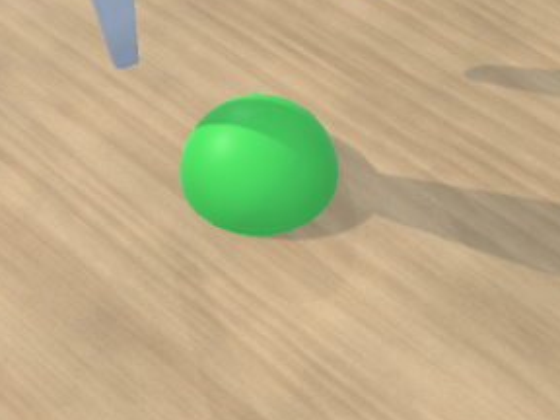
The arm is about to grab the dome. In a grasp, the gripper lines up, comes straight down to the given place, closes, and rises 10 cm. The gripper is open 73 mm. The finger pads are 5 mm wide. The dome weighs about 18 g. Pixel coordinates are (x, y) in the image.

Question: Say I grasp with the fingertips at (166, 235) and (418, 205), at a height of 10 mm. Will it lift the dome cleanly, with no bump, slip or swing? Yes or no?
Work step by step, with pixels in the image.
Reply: Way in: clear.
Between the pads: nothing. They close 4 mm to the side of it.
Answer: No
